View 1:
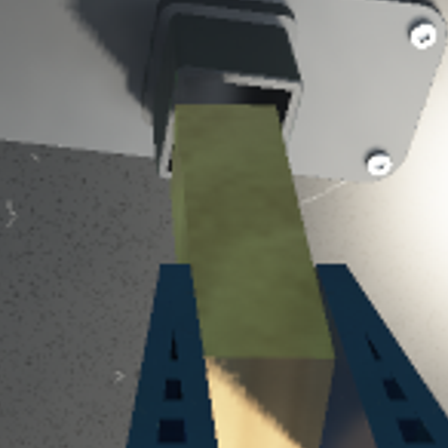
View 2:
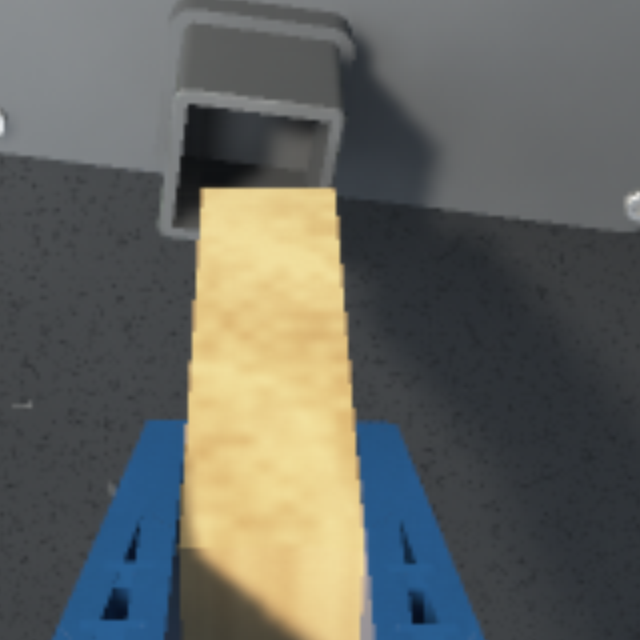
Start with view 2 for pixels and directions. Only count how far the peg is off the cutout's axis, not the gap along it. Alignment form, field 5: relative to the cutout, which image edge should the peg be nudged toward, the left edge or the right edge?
Left edge

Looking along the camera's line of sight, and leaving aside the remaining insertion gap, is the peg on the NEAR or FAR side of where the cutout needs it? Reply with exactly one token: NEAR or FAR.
FAR

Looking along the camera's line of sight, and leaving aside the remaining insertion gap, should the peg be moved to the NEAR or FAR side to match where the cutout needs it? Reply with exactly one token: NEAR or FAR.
NEAR

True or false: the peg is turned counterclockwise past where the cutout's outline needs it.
True
